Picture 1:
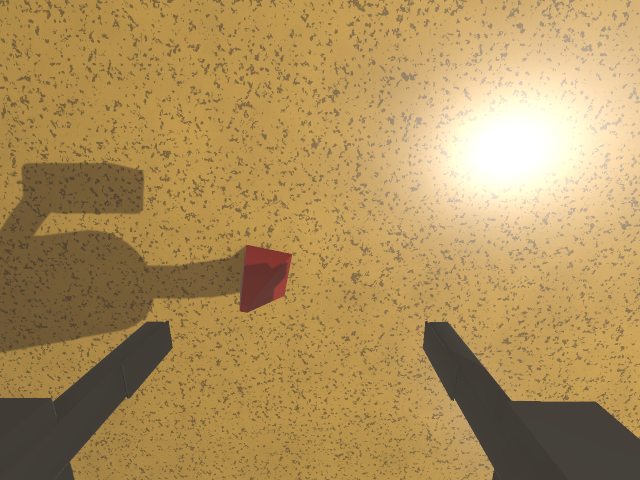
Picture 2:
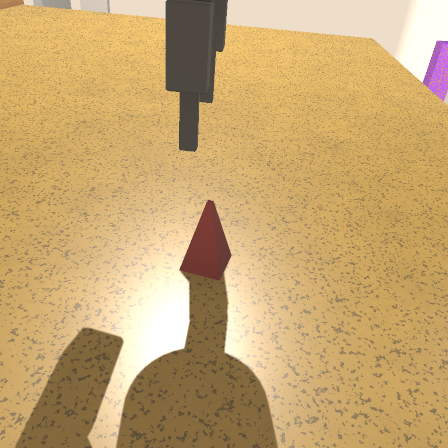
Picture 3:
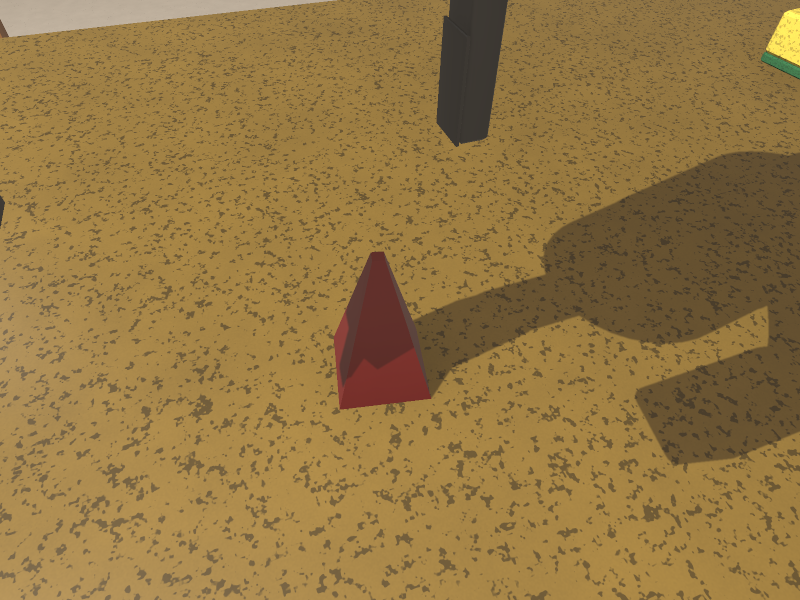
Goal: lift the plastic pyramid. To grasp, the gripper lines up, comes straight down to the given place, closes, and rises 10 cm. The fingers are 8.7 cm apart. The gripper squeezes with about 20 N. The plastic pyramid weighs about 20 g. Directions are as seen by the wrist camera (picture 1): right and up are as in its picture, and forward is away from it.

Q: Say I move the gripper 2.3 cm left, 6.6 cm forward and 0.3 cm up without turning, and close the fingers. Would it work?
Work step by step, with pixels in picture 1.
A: Open fingertips: [191, 290] and [341, 290]
Their height above the table: 3.7 cm
Way in: clear.
The fingers overlap it by 1.9 cm from their tips.
Width at the pads: 1.4 cm
Once gripped, the pads press on it about 15° from head-on.
Weight: about 20 g
Center of mass: [260, 279], 0.1 cm horizontally from the middle of where it's gripped
The pads can hold that.
Answer: Yes

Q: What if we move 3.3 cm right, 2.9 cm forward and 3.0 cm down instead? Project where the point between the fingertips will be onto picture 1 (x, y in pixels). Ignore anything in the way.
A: [375, 378]

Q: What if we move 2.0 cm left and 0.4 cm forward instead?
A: [241, 330]

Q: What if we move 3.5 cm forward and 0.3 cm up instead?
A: [302, 302]

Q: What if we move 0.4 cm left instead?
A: [284, 334]

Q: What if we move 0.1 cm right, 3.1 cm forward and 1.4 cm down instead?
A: [303, 341]

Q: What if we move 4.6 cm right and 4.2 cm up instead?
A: [431, 212]

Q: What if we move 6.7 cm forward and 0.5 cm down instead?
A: [306, 304]

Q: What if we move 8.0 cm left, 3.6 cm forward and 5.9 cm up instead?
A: [132, 184]
